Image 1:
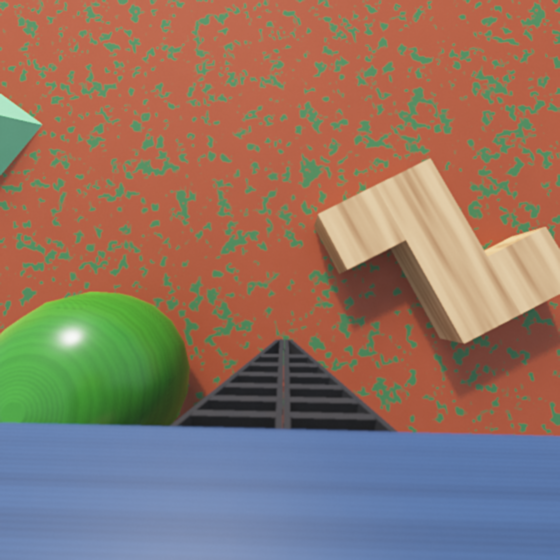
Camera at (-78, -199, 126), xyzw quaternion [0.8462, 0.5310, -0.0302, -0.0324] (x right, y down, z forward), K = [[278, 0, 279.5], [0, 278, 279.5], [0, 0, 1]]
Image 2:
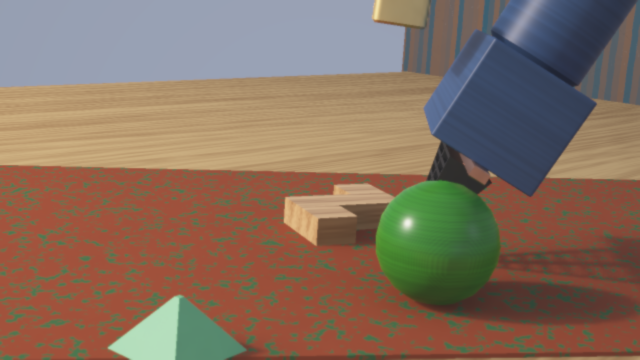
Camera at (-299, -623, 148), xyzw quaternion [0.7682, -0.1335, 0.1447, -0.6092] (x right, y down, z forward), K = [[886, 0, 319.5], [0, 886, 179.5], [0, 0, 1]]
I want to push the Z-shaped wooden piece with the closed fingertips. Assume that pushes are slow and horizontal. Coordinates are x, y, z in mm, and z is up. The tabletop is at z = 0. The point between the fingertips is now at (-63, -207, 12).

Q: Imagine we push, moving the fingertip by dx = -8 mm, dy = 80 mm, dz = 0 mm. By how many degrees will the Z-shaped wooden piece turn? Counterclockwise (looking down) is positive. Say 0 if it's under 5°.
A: 0
